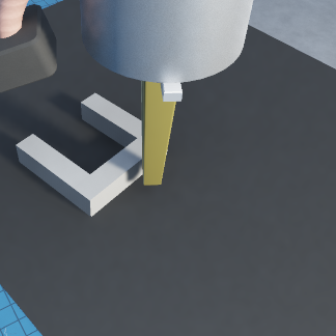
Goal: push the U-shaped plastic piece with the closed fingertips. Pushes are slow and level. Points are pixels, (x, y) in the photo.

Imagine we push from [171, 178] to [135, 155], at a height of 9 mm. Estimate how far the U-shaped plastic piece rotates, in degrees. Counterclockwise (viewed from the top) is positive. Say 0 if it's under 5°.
11
